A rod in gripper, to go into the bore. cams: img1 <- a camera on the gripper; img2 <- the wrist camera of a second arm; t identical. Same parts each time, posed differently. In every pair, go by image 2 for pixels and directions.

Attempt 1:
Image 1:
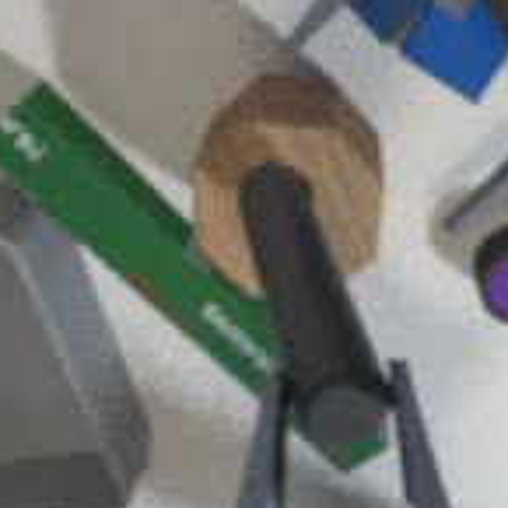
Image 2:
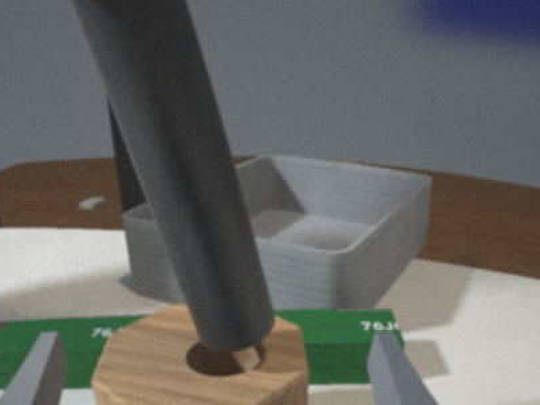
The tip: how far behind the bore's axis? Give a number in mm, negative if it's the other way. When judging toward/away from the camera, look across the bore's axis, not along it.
-1.6

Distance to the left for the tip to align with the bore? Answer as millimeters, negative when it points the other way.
4.6

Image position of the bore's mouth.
(223, 354)

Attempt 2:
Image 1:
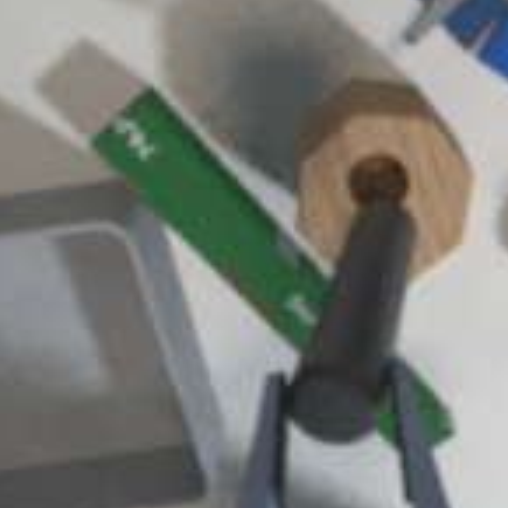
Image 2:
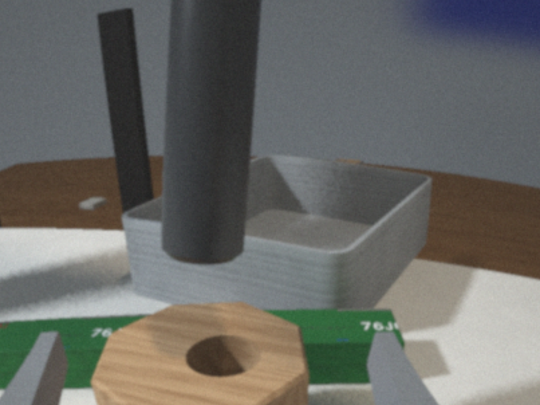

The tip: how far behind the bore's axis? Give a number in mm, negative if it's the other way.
3.1

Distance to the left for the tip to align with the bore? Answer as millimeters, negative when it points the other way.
-3.5

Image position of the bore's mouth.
(223, 354)

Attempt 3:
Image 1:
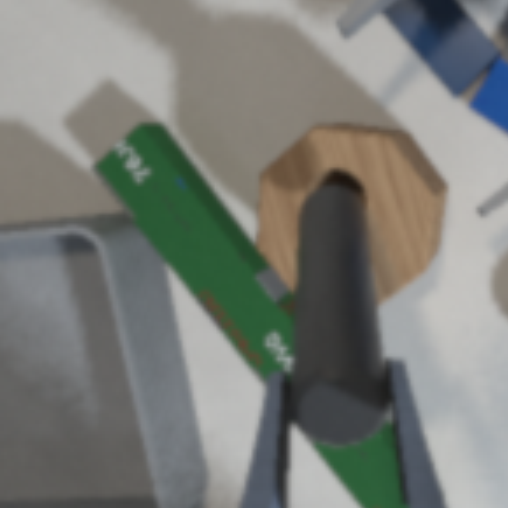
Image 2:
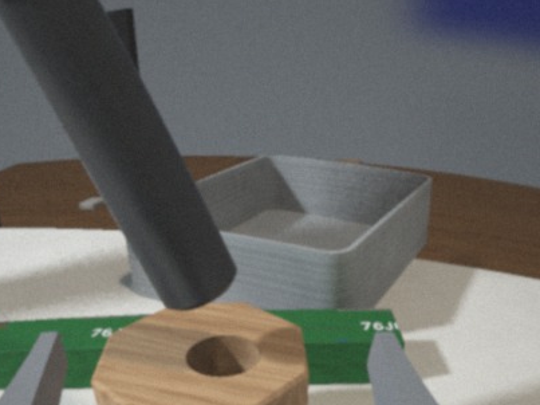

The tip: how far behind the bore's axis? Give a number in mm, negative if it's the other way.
-1.1

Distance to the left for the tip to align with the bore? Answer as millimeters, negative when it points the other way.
-4.1

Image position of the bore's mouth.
(223, 354)

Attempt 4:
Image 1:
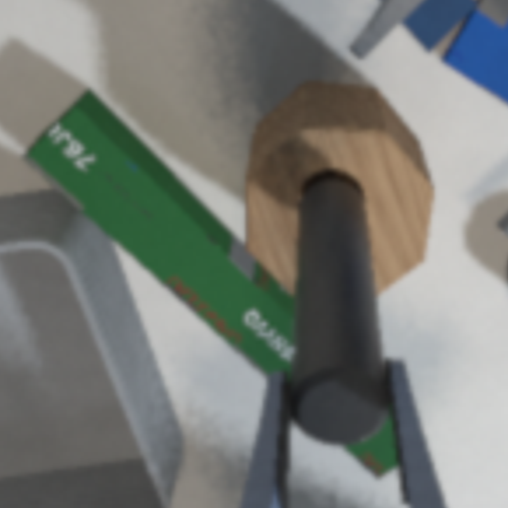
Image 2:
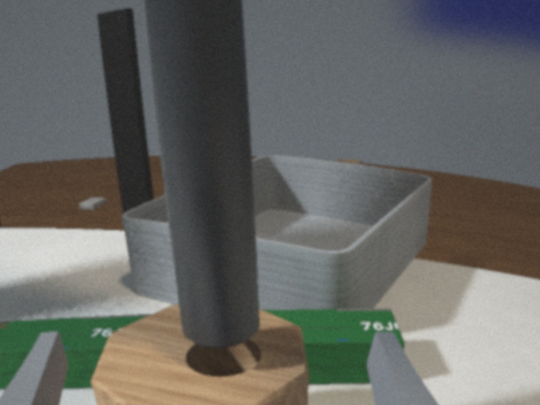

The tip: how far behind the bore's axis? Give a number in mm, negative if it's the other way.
0.0

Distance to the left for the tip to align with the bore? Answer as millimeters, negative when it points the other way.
-0.1

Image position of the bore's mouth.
(223, 354)
